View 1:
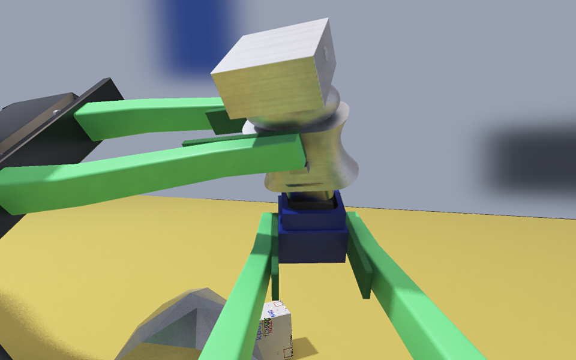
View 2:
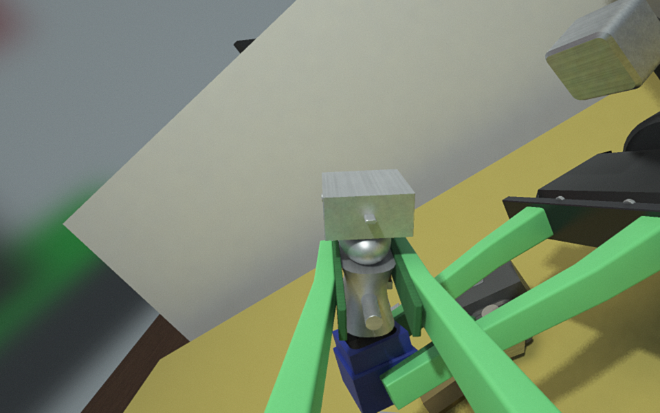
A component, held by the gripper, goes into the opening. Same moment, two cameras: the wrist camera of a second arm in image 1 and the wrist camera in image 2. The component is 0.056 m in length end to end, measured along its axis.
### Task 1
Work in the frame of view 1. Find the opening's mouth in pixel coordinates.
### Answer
[311, 196]
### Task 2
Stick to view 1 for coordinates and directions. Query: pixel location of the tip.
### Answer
[313, 186]
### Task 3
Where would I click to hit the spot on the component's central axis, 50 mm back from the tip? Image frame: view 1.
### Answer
[278, 64]
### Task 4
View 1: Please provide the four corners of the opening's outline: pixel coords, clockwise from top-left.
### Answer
[286, 184], [332, 184], [339, 210], [288, 210]
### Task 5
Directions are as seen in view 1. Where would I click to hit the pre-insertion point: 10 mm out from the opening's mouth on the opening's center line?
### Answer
[312, 174]
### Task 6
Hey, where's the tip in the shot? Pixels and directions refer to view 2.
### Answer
[364, 318]
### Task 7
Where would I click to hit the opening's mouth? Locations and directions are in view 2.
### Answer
[367, 331]
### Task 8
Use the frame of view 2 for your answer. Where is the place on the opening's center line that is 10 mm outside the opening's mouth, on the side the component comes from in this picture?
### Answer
[360, 308]
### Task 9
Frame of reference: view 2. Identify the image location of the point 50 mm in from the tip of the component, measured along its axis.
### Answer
[363, 198]
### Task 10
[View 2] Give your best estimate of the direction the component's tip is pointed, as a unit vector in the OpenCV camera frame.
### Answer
[0.04, 0.94, 0.35]
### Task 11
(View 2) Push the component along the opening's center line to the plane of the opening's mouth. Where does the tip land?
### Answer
[368, 330]
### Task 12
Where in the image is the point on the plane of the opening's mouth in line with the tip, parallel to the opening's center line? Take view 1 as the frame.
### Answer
[312, 197]
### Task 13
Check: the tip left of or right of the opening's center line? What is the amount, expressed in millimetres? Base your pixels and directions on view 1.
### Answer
Right, 0.5 mm
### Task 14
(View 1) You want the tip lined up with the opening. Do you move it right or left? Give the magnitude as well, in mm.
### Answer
Left, 0.5 mm
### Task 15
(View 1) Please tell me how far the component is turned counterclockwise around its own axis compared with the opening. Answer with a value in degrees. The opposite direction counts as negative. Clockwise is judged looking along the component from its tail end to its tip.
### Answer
-16
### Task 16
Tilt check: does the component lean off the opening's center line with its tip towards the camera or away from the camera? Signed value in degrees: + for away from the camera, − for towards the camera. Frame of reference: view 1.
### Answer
12
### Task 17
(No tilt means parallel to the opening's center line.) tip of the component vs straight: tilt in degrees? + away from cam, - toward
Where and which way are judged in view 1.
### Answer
+12°
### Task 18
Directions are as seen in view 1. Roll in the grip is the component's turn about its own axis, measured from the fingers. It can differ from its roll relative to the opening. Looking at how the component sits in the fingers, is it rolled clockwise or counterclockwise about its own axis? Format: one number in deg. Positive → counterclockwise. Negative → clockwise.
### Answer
0
